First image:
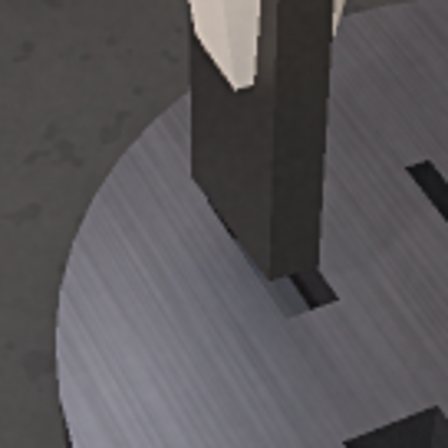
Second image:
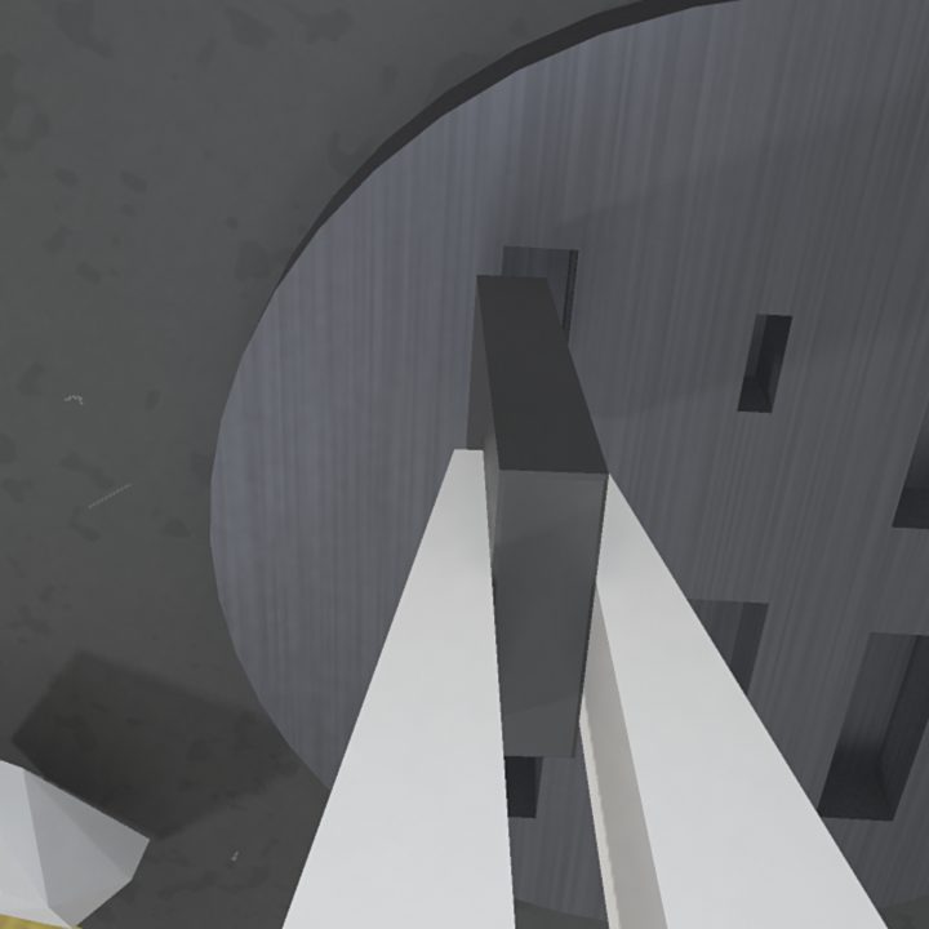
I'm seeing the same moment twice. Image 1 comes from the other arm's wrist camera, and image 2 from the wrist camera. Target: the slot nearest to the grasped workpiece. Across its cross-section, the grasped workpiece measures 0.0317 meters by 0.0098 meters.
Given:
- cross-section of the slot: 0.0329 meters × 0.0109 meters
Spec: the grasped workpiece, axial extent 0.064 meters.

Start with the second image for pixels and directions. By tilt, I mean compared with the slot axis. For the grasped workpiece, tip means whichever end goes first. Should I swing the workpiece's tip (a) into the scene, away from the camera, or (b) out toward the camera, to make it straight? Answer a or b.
b
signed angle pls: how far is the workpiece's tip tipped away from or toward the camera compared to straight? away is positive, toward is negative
+5°
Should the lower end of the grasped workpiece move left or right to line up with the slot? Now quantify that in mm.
4.4 mm right
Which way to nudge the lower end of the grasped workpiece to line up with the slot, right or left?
right
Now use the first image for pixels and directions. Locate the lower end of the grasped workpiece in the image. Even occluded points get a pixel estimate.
[253, 222]
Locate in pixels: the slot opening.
[271, 249]
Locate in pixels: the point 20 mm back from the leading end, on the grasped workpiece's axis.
[255, 134]
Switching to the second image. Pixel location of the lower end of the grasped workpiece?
[503, 381]
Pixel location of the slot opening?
[531, 351]
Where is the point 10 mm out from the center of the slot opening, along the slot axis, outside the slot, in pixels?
[533, 379]
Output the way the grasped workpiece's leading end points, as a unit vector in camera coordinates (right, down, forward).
[-0.02, -0.42, 0.91]
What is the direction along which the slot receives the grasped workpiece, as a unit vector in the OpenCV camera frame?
[0.03, -0.50, 0.87]
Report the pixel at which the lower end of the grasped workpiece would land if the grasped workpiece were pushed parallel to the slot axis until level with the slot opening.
[503, 353]
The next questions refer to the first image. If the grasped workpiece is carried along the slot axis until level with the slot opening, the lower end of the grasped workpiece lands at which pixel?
[252, 258]
